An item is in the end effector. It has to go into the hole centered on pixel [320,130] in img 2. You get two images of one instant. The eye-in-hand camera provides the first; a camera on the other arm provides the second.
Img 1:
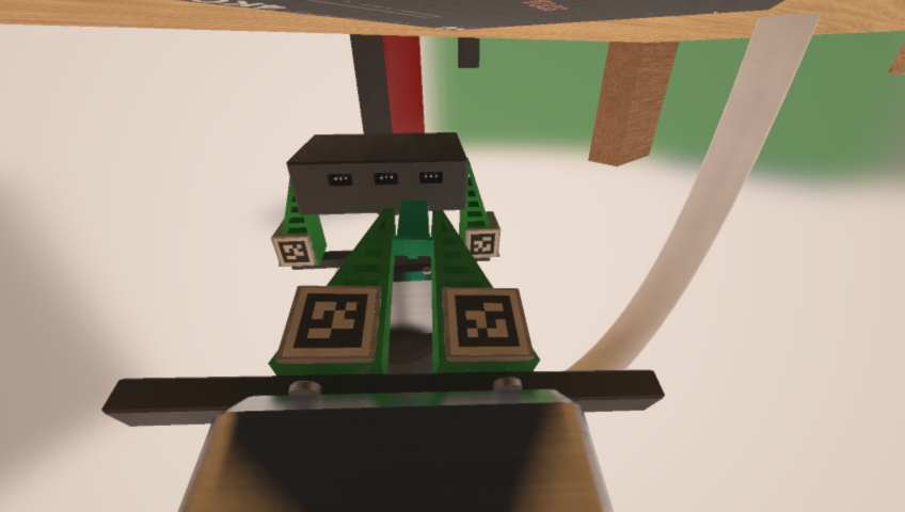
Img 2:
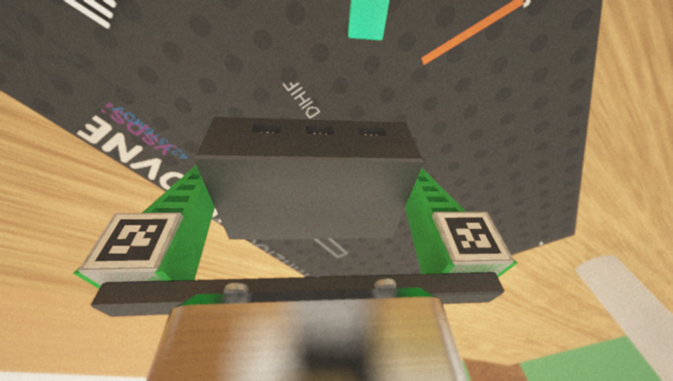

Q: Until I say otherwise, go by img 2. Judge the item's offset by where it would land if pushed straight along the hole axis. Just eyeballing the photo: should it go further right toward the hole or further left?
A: It should go further left.
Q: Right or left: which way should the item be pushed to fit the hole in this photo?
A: It should be pushed to the left.
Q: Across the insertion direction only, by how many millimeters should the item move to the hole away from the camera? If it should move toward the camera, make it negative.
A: -2 mm
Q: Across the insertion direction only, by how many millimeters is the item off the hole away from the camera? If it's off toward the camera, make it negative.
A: +2 mm
